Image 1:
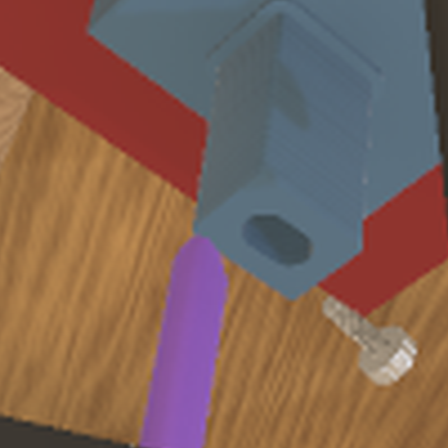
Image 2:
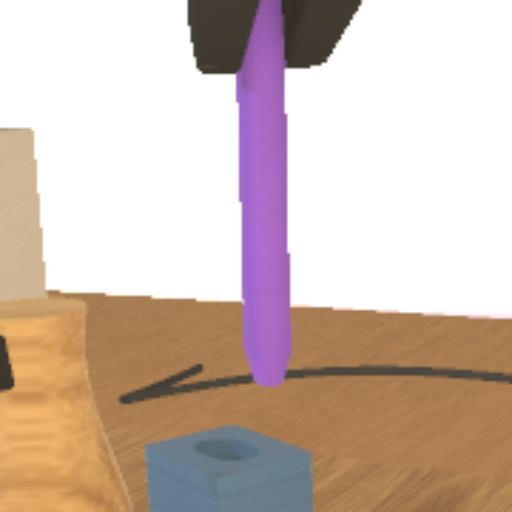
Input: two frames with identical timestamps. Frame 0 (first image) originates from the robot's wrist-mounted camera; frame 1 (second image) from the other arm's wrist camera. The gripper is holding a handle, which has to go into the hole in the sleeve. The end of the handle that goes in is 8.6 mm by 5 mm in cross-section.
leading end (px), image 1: (204, 249)
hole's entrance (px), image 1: (277, 240)
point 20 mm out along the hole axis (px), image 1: (265, 346)
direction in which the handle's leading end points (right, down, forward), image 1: [0.01, -0.81, 0.59]
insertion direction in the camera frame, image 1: [-0.01, -0.80, 0.60]
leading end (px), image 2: (268, 381)
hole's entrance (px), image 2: (226, 449)
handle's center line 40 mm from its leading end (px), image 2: (260, 53)
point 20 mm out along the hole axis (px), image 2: (219, 304)
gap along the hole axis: 12 mm
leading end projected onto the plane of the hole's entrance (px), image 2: (271, 472)
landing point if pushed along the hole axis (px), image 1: (214, 187)

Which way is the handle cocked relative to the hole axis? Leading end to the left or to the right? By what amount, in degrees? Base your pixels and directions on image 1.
right, 0.7°

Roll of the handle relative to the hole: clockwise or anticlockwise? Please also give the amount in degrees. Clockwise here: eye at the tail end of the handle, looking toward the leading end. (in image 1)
clockwise, 21.6°

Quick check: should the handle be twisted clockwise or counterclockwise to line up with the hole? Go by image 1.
counterclockwise

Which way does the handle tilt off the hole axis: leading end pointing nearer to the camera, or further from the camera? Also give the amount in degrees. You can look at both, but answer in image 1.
nearer, 0.9°

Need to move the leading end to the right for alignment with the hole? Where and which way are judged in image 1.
yes

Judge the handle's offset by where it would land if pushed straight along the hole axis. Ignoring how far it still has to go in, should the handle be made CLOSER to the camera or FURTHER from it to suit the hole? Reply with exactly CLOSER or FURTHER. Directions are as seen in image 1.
FURTHER
